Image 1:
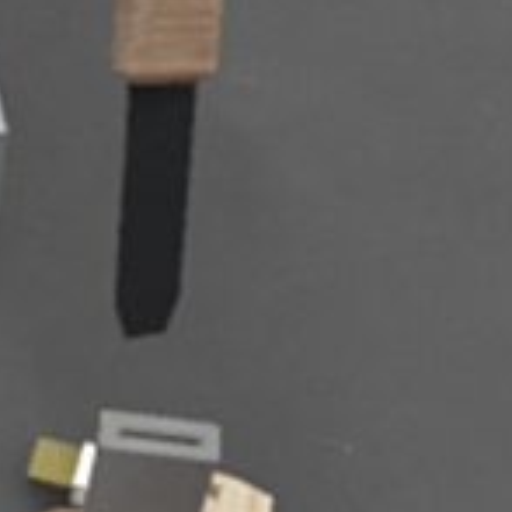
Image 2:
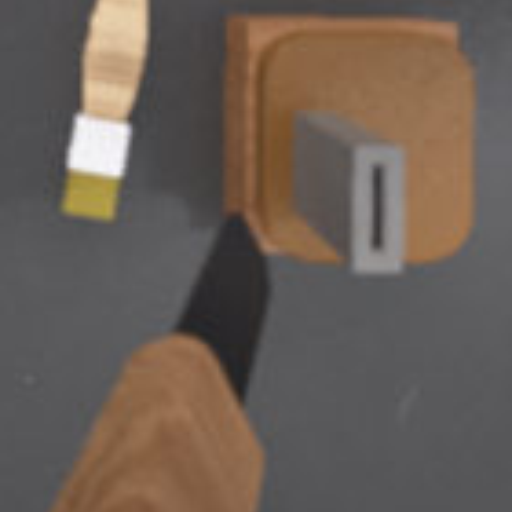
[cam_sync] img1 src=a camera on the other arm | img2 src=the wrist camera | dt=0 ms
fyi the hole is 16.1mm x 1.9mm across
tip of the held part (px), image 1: (144, 335)
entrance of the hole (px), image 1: (159, 435)
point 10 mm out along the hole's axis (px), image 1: (168, 401)
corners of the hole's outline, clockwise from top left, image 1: (119, 426), (199, 437), (199, 444), (119, 433)
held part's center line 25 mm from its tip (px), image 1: (153, 222)
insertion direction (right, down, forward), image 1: [-0.16, 0.72, 0.67]
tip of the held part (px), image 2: (253, 236)
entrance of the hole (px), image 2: (378, 209)
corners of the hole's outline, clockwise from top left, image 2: (374, 166), (383, 167), (383, 252), (373, 252)
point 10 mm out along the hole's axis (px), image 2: (400, 225)
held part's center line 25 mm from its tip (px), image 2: (233, 297)
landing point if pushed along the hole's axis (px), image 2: (249, 230)
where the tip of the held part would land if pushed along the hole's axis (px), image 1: (142, 346)

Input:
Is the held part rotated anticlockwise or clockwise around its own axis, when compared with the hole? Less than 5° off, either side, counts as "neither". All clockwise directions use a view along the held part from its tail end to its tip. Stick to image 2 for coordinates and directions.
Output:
anticlockwise

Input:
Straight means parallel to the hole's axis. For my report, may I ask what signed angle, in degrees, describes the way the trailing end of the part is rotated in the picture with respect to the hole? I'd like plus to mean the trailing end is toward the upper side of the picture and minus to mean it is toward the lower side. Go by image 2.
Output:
-5.1°

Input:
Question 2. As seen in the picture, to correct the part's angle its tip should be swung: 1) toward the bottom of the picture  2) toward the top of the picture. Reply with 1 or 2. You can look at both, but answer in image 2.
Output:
1

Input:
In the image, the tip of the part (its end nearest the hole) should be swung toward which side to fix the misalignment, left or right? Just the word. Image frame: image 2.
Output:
left

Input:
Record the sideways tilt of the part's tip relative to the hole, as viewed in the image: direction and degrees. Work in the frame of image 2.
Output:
Right, 20.7°

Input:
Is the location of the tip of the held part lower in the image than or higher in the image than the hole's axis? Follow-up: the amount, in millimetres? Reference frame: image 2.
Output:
4 mm lower

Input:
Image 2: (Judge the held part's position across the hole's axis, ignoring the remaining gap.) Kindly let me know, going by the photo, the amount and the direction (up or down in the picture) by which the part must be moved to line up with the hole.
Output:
Up, 4 mm
